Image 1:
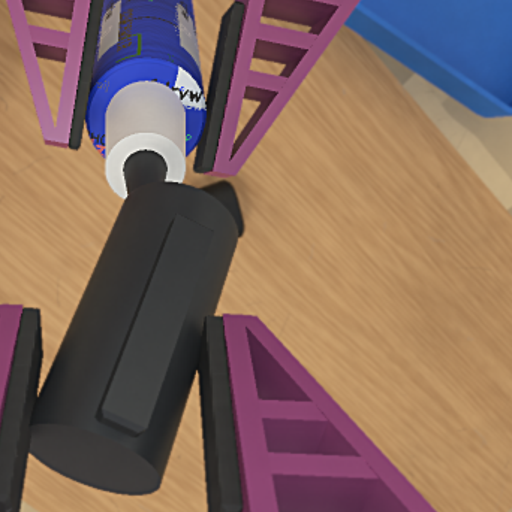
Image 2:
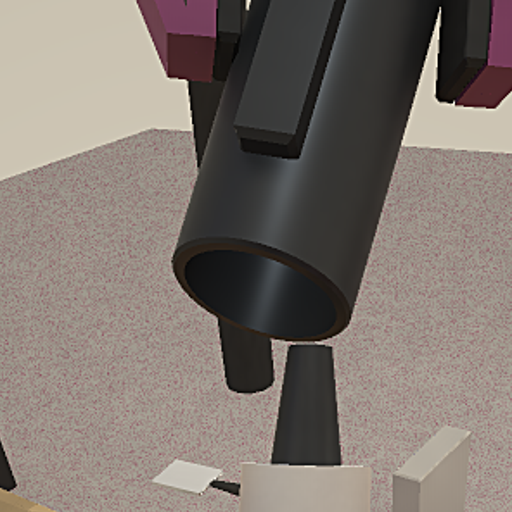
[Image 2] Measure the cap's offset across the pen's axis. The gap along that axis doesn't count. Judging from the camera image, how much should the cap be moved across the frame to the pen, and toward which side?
4 mm toward the right
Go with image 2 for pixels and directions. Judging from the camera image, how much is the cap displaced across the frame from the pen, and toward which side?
4 mm toward the left
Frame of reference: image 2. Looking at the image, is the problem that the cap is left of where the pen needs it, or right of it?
It's left of it.
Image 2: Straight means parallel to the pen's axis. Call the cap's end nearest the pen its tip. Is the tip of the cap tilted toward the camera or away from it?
toward
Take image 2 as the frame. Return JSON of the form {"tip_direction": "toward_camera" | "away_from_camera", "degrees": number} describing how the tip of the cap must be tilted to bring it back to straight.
{"tip_direction": "away_from_camera", "degrees": 16.0}
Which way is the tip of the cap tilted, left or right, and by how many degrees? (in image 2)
Left, 14.2 degrees
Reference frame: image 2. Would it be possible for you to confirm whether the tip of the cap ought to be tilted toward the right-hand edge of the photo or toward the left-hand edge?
It ought to be tilted toward the right-hand edge.
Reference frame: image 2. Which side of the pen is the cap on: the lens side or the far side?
the lens side
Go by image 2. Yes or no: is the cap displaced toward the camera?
Yes
